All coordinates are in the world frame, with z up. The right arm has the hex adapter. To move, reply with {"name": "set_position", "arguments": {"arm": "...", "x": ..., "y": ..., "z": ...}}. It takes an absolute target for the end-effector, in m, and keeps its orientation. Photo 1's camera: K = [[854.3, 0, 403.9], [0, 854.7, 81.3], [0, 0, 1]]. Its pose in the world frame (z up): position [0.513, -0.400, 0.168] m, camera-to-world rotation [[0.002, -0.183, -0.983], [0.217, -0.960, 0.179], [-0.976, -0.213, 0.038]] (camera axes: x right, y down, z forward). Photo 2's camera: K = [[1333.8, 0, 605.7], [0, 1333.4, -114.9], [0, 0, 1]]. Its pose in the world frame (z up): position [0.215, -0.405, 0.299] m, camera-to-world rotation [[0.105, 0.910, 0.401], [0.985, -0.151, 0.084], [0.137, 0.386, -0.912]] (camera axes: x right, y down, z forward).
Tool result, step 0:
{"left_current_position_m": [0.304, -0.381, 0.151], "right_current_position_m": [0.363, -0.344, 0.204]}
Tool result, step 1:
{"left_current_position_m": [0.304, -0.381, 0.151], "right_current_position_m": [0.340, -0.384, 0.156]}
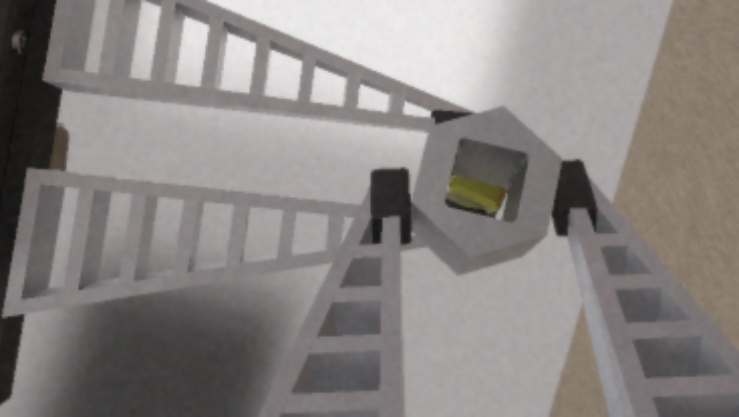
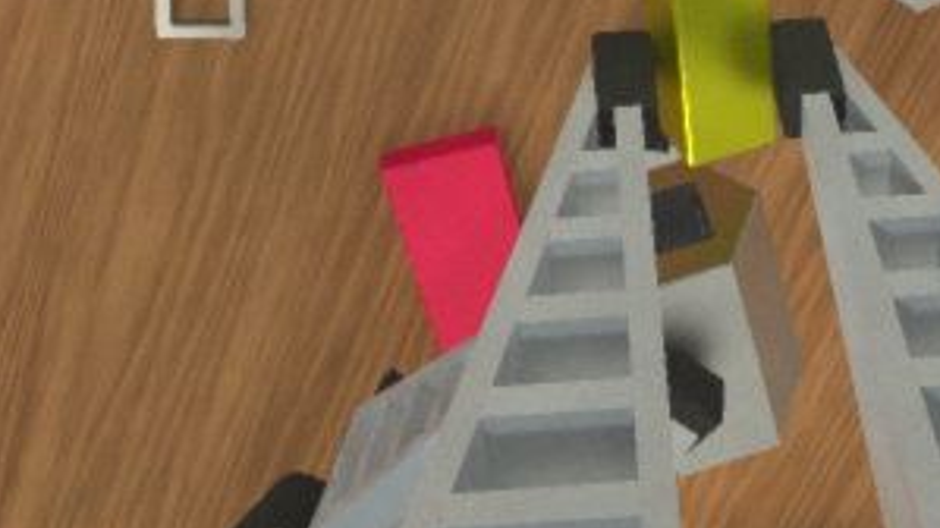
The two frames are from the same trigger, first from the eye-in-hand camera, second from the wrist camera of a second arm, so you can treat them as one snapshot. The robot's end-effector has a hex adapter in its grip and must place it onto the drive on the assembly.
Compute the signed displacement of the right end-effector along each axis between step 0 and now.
[-0.023, -0.040, -0.048]
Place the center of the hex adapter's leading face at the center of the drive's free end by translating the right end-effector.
{"name": "set_position", "arguments": {"arm": "right", "x": 0.330, "y": -0.375, "z": 0.154}}
